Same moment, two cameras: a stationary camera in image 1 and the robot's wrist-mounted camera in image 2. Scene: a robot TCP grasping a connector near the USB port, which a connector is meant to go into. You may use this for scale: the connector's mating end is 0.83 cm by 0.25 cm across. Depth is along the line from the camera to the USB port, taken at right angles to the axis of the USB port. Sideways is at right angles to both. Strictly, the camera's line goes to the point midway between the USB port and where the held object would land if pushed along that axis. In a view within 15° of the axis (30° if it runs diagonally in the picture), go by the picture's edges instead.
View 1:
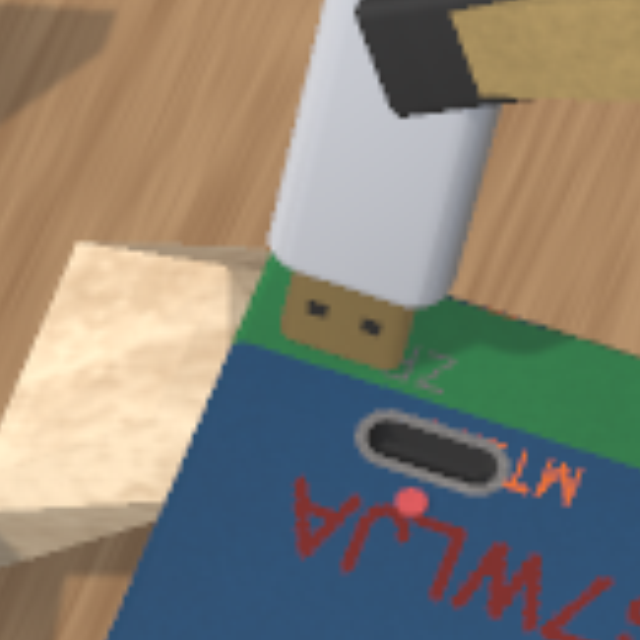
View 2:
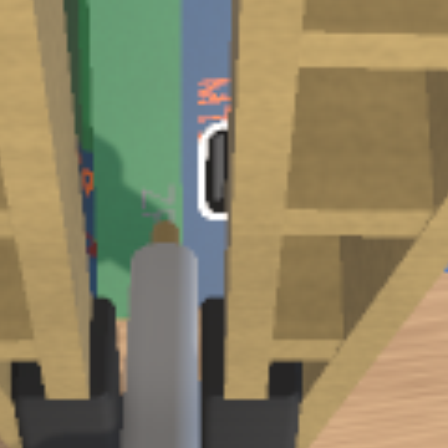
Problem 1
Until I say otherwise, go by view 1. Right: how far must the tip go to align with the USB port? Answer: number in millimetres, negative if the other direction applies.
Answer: 7

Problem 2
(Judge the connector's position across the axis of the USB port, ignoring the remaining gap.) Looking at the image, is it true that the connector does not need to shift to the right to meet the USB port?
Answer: No

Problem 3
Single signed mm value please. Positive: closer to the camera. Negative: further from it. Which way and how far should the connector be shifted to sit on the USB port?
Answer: 7

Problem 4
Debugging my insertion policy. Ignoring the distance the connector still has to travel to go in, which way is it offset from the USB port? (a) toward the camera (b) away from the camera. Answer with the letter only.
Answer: b

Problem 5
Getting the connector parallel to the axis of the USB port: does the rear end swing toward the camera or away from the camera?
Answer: toward

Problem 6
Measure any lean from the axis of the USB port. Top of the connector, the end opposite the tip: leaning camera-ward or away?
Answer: Away
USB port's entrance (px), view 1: [432, 452]
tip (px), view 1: [340, 345]
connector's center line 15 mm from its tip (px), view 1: [385, 166]
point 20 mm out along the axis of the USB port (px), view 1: [466, 272]
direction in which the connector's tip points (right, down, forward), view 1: [-0.10, 0.65, 0.75]
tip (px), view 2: [165, 258]
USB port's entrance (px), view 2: [221, 171]
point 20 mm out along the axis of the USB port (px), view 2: [290, 285]
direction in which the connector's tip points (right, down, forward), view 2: [0.00, -0.68, 0.73]
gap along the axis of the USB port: 0 mm
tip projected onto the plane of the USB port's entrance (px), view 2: [164, 255]
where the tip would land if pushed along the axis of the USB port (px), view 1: [339, 349]

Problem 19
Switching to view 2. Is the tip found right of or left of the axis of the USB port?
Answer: left

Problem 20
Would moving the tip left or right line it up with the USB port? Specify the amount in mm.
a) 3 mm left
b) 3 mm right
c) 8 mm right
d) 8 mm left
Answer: c

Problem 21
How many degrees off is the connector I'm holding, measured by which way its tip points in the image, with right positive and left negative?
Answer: 14°

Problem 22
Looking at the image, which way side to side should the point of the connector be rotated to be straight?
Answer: Left
